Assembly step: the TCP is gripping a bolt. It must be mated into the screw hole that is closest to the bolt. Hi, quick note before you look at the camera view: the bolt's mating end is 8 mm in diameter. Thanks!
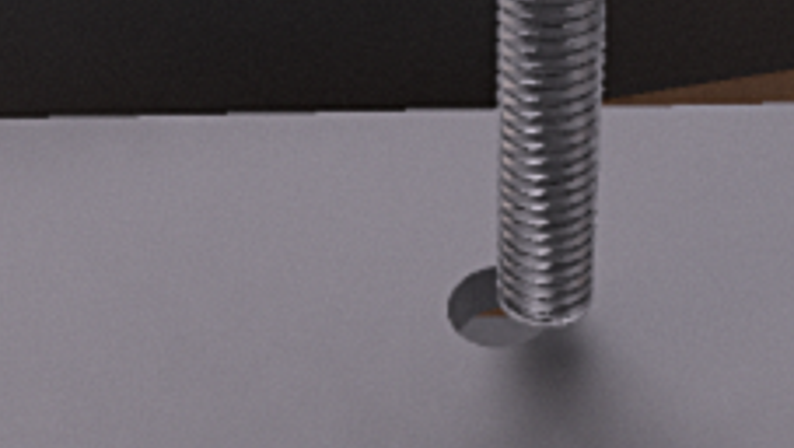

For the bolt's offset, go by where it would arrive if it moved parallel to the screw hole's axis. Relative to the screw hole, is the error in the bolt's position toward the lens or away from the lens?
Toward the lens

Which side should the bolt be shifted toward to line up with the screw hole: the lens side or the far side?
the far side

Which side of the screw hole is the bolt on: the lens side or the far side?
the lens side

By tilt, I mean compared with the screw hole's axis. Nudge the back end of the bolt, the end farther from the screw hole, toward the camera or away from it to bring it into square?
Toward the camera

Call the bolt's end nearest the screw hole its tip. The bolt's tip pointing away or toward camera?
toward

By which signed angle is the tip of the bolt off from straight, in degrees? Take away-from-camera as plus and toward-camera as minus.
-10°

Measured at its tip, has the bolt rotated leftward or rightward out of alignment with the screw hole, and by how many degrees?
Leftward, 6°

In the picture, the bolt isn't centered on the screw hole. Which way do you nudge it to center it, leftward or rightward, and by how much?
Leftward, 3.7 mm
